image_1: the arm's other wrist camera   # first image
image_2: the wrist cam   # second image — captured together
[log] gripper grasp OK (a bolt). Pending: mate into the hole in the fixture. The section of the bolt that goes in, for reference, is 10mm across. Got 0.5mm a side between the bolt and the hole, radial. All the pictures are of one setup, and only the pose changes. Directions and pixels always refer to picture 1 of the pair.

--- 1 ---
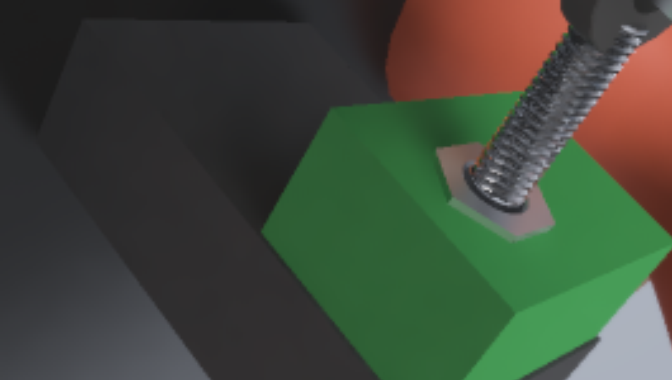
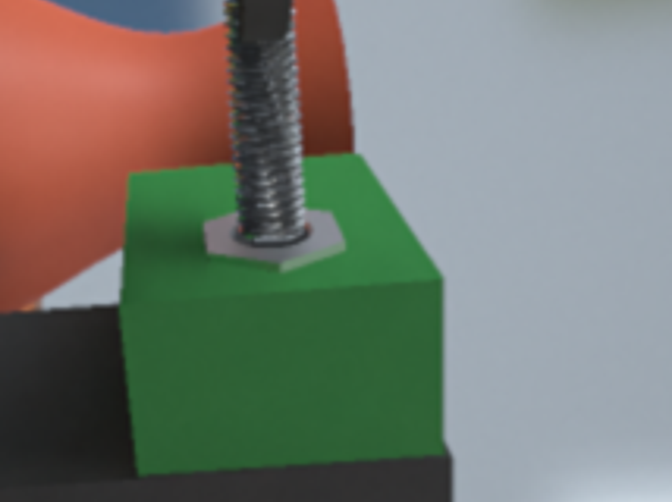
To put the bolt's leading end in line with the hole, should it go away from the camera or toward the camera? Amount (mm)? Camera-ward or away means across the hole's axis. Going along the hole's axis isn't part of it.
0.0 mm
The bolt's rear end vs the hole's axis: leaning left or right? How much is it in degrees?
0 deg
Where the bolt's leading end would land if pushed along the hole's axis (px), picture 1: (496, 186)

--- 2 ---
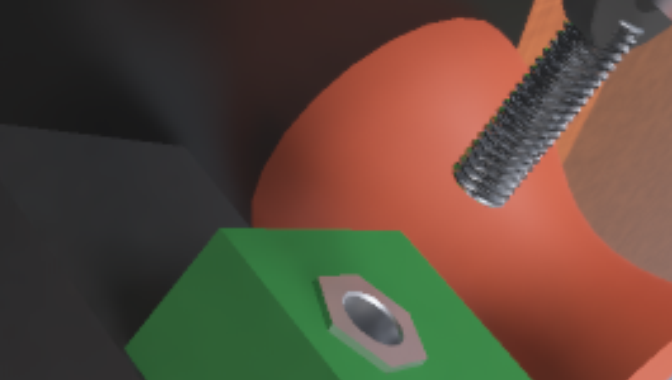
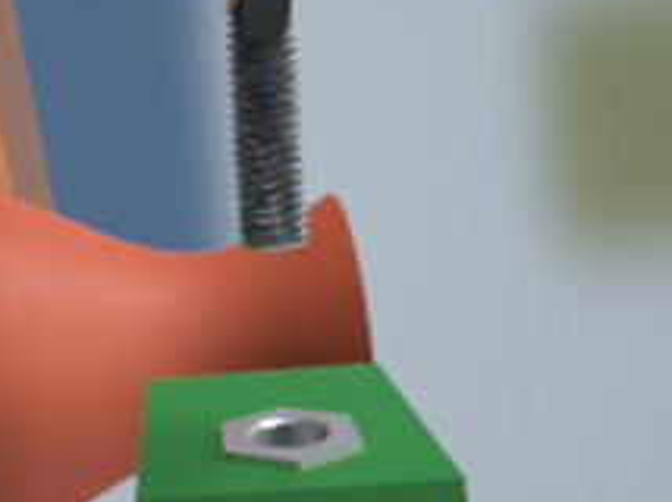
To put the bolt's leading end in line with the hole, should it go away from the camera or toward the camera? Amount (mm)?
Away, 2.5 mm
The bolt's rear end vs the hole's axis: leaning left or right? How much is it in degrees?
Left, 2 deg
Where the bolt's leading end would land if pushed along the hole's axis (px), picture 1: (363, 318)
